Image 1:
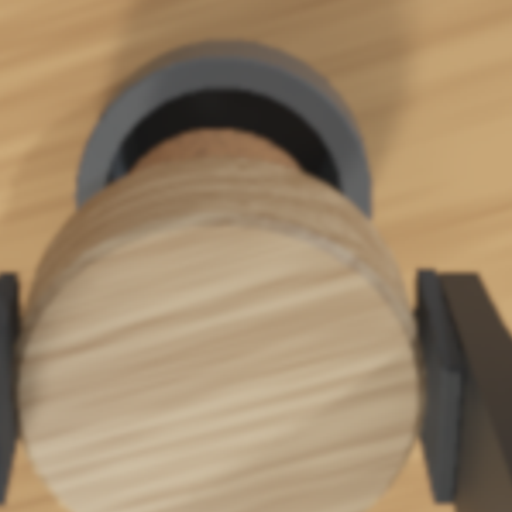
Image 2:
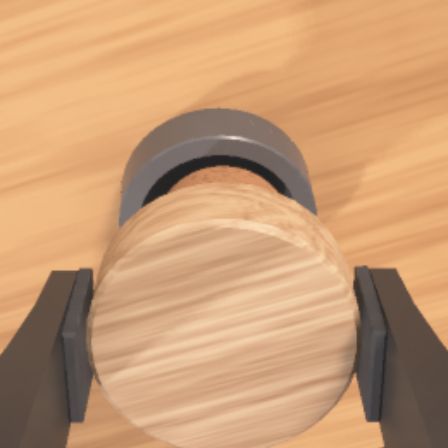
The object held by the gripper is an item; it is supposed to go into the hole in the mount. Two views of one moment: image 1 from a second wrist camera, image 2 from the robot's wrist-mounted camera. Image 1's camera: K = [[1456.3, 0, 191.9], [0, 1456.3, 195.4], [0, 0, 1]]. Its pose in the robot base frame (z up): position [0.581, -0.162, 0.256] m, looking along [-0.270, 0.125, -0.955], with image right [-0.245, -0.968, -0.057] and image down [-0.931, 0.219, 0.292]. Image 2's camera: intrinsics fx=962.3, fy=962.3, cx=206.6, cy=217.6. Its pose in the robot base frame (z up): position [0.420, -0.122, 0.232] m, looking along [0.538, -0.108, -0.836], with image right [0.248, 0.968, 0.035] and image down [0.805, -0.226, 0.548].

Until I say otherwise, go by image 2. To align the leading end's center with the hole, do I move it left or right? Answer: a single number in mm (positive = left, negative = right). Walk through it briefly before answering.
Leading end at (222, 227), hole at (218, 223)
Gap along the axis ≈ 3.5 mm
Pushed straight in, it lands at (222, 218)
Its miss has a component of 4.2 px right
Scale that way ≈ 4.97 px/mm
Offset = 4.2 / 4.97 = 0.8 mm
Answer: 0.8
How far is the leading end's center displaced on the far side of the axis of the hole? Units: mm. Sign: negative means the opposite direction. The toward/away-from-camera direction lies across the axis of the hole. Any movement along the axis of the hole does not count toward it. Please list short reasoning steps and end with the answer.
Image 2: leading end at (222, 227), hole at (218, 223)
Image 1: leading end at (216, 222), hole at (223, 204)
Let g be the gap along the axis, d the offset away from image 2's camera, and s the offset to the right in image 2
s ≈ 0.8 mm
In image 2 it looks 0.8 mm out along the axis: 0.56 g + 0.83 d = 0.8
In image 1 it looks 2.4 mm out along the axis: 0.3 g - 0.94 d + 0.18 s = 2.4
Solving: g = 3.4 mm, d = -1.3 mm
Answer: -1.3
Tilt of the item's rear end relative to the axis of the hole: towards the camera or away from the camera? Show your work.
If it were straight, the item would be seen about 34° from end-on
It's seen about 26° from end-on
Its rear end leans 34 - 26 = 8° towards the camera, so its leading end points away from the camera
Answer: towards
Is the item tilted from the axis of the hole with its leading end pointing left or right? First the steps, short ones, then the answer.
Leading end at (222, 227)
30 mm back along its center line: (223, 304)
If it were straight, that would be at (231, 324)
The difference has a component of 6.1 px left
At about 5.85 px/mm, that's 6.1 / 5.85 = 1.0 mm
Its rear end leans asin(1.0 / 30) = 2° that way, so its leading end points right
Answer: right
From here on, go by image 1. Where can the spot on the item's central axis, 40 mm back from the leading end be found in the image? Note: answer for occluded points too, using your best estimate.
(217, 387)
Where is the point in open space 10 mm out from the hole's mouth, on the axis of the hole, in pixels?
(220, 227)
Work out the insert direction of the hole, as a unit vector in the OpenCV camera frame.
[0.06, -0.29, 0.95]
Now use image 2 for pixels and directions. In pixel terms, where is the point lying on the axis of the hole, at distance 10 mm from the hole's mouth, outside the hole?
(220, 252)
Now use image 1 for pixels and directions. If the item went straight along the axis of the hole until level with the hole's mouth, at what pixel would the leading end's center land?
(217, 214)
